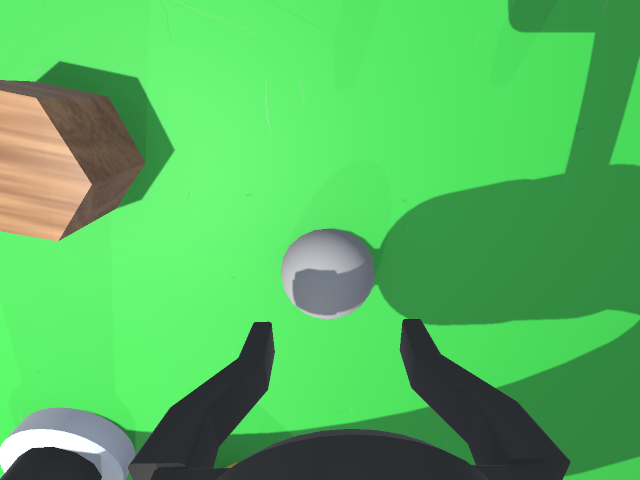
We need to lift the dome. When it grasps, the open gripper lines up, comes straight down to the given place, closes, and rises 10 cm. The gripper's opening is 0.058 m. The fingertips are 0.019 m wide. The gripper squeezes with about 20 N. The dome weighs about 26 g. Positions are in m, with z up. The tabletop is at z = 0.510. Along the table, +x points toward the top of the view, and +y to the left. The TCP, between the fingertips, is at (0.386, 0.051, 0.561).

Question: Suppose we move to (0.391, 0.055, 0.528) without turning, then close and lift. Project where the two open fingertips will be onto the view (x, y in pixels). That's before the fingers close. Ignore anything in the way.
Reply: (274, 289) and (381, 287)

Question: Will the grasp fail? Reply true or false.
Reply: true

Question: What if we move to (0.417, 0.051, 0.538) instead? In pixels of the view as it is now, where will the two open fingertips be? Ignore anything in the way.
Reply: (276, 256) and (396, 253)

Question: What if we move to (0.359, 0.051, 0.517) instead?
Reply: (285, 323) and (380, 321)

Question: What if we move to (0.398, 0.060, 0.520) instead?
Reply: (266, 270) and (370, 268)
